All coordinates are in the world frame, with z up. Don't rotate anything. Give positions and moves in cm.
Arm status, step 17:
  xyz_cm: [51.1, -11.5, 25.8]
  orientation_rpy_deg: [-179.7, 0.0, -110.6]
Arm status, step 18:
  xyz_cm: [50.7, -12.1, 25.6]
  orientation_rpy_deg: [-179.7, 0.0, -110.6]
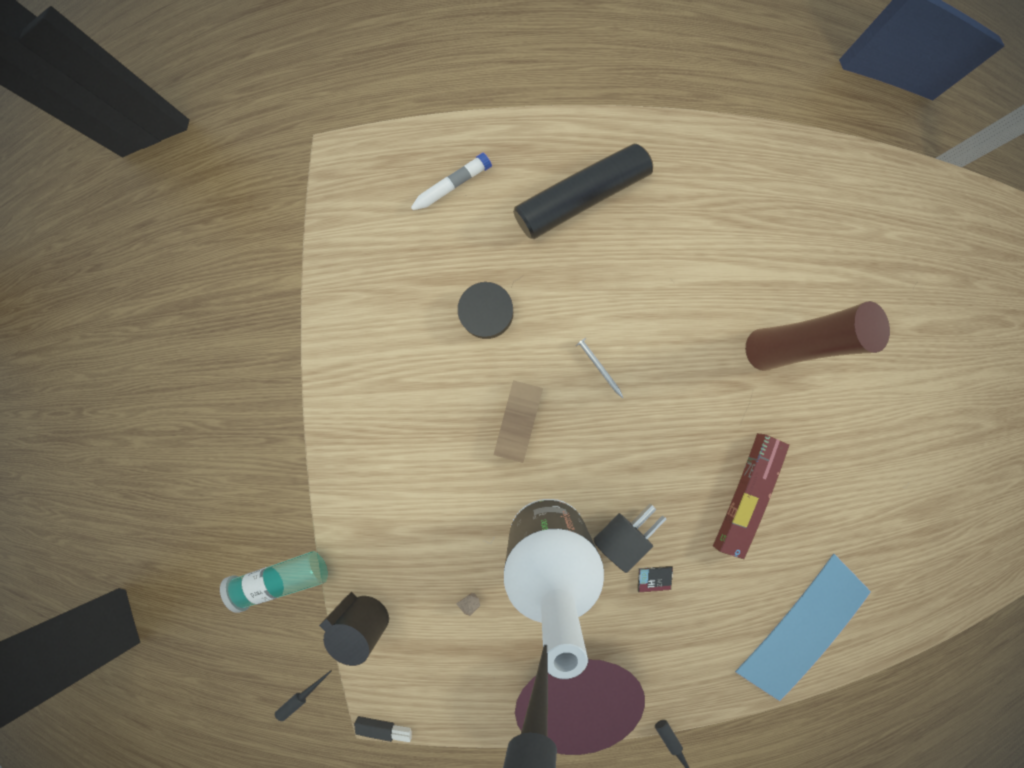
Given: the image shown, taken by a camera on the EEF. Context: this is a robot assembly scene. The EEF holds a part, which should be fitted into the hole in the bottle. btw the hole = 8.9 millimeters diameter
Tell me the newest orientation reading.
[-179.7, 0.0, -110.6]

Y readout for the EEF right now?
-12.1 cm

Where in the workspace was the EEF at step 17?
[51.1, -11.5, 25.8]
